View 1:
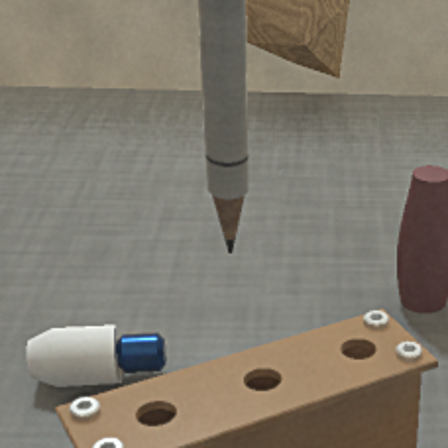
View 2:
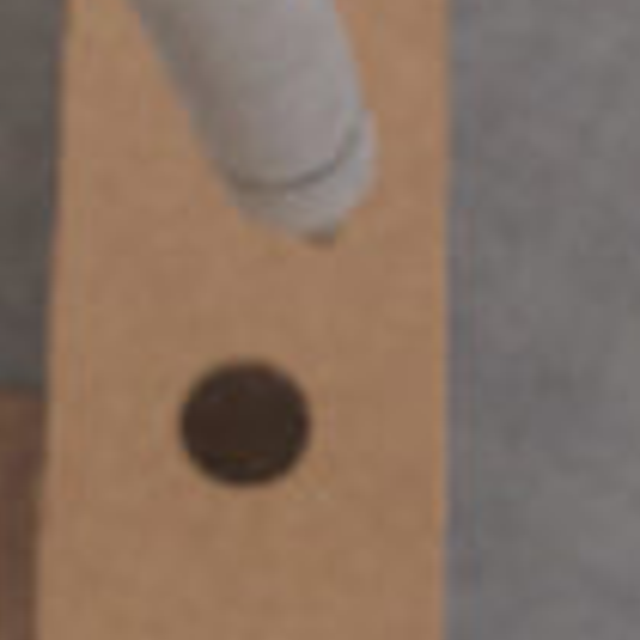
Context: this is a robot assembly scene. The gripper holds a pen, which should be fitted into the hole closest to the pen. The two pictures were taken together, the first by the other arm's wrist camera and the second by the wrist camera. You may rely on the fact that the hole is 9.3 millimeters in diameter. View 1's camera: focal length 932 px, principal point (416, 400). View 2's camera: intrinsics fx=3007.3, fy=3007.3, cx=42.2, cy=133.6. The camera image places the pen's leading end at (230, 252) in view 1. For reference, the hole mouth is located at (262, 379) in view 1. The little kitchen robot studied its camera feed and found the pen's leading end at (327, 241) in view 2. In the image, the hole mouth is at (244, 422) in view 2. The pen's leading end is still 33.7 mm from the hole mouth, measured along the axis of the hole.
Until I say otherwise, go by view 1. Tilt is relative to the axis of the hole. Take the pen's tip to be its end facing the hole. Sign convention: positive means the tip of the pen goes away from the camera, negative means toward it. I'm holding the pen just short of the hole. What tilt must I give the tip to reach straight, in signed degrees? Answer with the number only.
-6
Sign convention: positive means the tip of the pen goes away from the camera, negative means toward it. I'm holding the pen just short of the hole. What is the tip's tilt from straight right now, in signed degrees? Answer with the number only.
6
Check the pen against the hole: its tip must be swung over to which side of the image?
Right
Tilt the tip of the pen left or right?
Right
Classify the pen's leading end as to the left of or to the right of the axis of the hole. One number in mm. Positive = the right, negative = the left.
-5
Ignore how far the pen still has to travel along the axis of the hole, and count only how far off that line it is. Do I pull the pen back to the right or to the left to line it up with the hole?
right
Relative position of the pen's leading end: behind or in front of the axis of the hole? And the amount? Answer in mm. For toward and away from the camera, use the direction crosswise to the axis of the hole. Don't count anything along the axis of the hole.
Behind, 3 mm
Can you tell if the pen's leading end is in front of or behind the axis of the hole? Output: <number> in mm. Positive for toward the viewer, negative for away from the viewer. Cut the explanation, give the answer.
-3
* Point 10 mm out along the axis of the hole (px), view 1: (260, 346)
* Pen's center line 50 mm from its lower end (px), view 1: (222, 32)
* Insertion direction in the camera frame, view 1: [-0.05, 0.78, 0.62]
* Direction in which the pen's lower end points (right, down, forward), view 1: [-0.11, 0.71, 0.70]
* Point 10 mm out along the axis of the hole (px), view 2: (242, 389)
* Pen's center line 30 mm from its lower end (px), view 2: (261, 70)
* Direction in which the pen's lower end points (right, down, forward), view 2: [0.20, 0.31, 0.93]
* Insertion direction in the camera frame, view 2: [0.08, 0.31, 0.95]
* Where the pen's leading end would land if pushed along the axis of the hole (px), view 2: (321, 374)
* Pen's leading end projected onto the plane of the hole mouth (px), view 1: (240, 372)
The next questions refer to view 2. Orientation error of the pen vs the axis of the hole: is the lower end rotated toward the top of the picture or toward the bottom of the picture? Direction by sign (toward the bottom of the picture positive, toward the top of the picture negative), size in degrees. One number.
1
